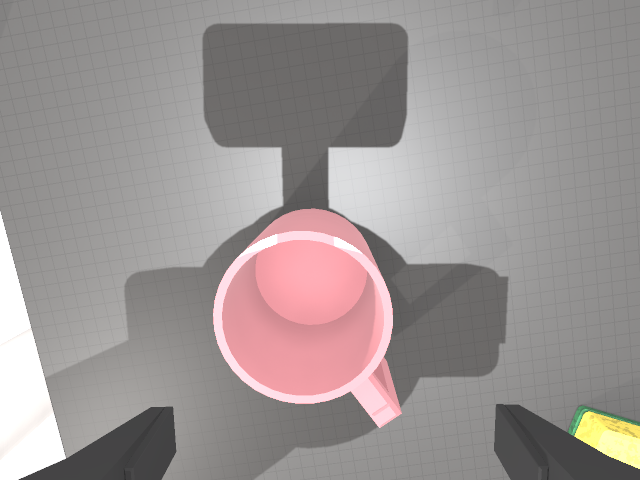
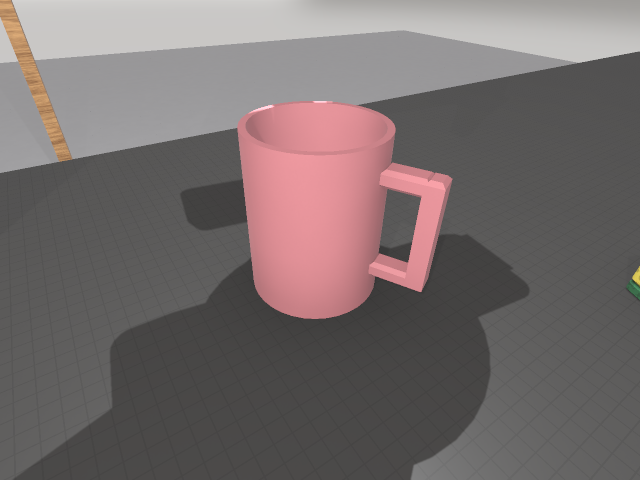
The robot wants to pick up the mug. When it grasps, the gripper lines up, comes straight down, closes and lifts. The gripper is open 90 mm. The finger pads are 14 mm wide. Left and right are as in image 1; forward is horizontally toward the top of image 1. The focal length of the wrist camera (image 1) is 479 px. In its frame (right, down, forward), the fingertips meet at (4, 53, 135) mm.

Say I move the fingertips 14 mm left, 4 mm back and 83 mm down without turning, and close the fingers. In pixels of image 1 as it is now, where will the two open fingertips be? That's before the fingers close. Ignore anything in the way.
(203, 335) and (400, 333)

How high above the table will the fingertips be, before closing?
64 mm

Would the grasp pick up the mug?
Yes.
